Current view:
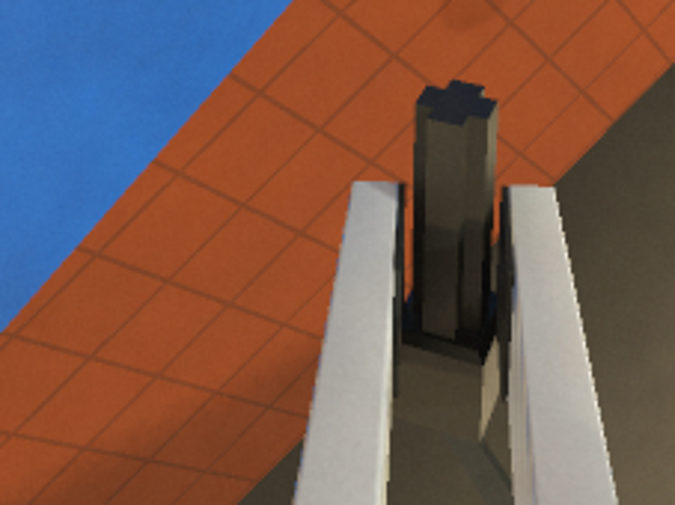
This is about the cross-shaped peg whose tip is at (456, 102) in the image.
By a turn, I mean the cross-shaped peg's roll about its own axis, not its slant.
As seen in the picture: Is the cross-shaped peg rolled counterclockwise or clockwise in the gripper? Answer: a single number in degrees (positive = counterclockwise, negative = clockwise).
-19
